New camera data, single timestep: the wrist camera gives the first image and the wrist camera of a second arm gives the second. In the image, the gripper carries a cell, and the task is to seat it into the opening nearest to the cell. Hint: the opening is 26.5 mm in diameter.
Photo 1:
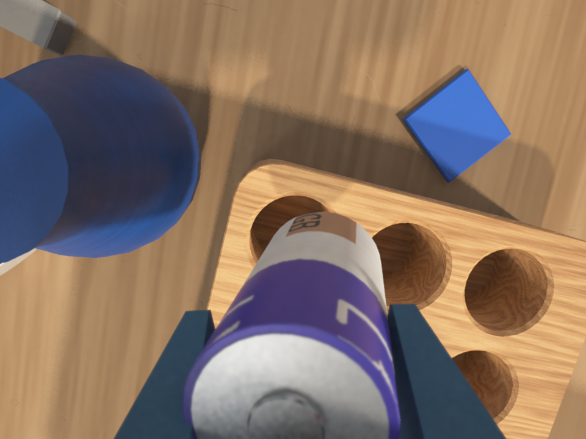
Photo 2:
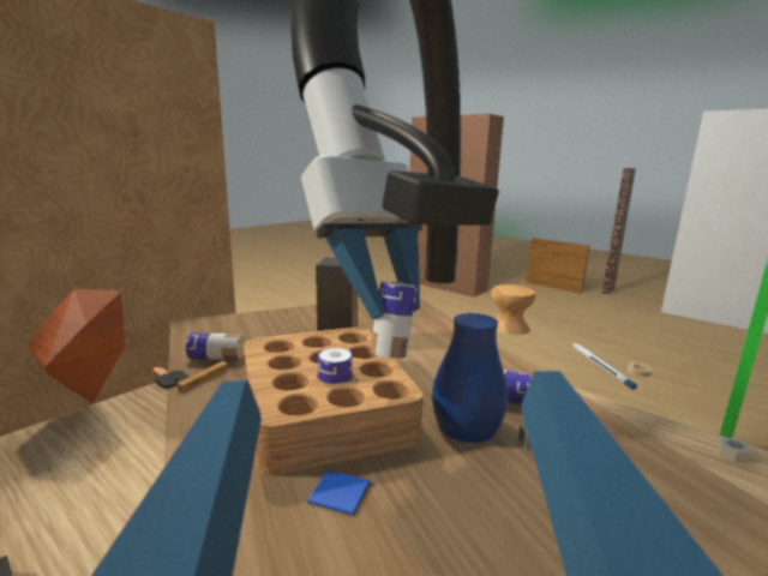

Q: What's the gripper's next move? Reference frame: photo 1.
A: Tilt the cell's back end 12° right and 6° toward the top of the picture, pivoting on its tip. Move the cell 4.0 mm left. Then slide it straight in.
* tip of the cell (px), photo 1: (322, 266)
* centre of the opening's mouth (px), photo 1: (295, 241)
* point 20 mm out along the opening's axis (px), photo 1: (301, 258)
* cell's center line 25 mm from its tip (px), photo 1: (310, 320)
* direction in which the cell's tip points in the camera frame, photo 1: [0.15, -0.27, 0.95]
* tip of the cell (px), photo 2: (388, 354)
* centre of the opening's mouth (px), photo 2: (391, 389)
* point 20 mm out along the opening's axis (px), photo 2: (392, 364)
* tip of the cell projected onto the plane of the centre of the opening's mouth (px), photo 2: (387, 390)
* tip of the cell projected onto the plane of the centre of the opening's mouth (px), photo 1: (308, 239)
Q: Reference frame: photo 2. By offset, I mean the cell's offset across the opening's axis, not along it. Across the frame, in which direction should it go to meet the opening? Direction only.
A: right
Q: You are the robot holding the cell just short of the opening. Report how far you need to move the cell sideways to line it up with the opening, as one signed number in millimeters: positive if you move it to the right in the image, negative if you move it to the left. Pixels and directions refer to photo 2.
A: +3.0 mm
